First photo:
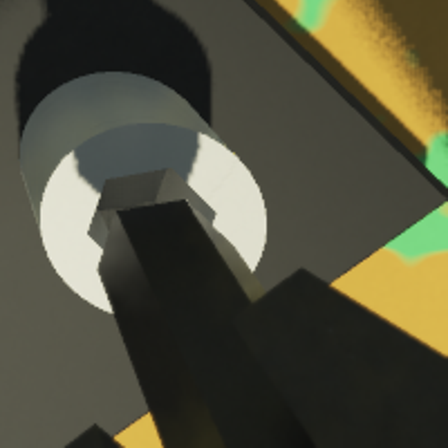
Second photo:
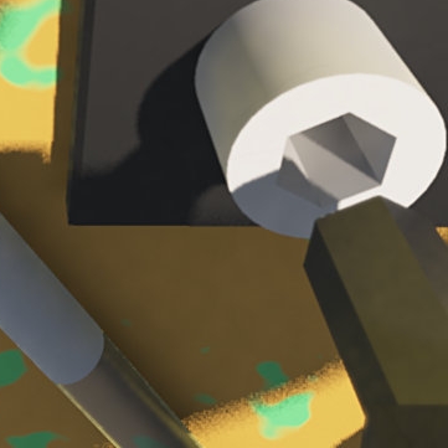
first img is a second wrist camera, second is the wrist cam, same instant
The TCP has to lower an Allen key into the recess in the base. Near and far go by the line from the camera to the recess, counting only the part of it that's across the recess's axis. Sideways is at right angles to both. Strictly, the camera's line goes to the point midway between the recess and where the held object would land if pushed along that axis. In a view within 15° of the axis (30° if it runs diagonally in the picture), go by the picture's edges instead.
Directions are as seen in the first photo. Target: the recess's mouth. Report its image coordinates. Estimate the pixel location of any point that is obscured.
[150, 223]
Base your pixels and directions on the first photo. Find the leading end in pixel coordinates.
[162, 253]
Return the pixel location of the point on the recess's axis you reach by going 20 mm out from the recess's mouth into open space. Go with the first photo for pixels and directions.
[246, 392]
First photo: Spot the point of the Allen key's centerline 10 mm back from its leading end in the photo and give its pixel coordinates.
[205, 337]
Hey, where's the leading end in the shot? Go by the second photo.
[362, 236]
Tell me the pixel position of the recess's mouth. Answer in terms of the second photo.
[335, 161]
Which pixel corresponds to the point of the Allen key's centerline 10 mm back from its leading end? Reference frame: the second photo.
[422, 356]
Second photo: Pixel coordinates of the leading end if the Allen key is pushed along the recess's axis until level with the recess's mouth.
[331, 175]
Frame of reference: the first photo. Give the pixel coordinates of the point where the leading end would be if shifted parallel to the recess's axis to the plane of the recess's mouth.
[138, 210]
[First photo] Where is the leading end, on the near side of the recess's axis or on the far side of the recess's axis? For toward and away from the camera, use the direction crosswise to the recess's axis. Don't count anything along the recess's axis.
Near side
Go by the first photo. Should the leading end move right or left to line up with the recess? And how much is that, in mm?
0.4 mm right
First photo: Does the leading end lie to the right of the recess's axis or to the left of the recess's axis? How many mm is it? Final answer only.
0.4 mm left
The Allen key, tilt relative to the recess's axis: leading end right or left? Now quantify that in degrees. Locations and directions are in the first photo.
1° right
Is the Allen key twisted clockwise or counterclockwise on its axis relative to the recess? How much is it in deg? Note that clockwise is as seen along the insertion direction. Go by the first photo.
1° counterclockwise
